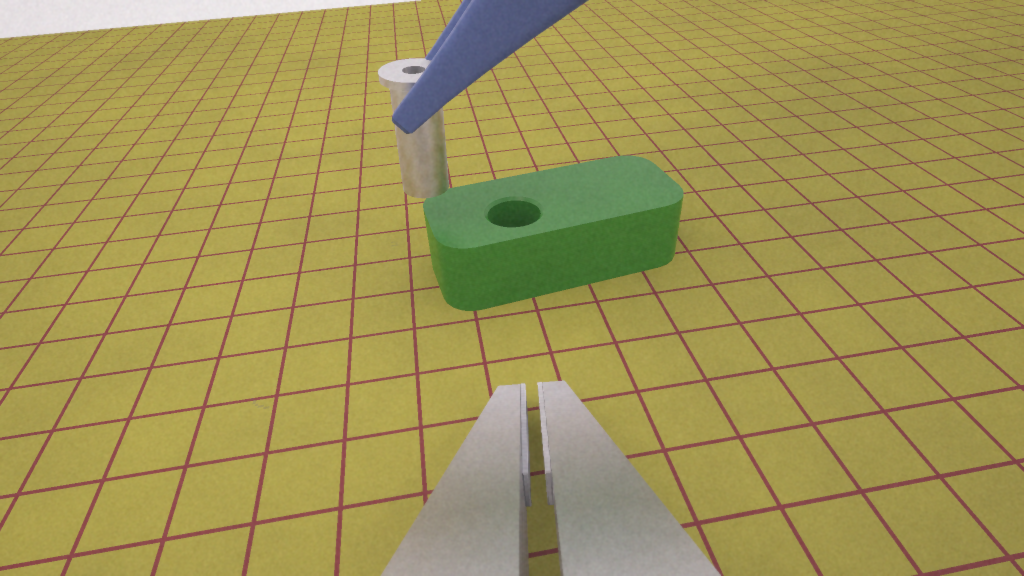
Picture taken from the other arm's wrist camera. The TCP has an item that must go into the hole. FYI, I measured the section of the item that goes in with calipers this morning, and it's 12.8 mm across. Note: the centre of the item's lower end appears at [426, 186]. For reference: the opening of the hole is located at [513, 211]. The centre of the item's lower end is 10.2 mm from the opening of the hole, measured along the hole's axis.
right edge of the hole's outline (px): [540, 208]
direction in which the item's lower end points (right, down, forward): [0.00, 0.78, 0.63]
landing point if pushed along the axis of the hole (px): [430, 218]
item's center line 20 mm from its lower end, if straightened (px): [415, 117]
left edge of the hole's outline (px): [487, 213]
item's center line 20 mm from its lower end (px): [418, 117]
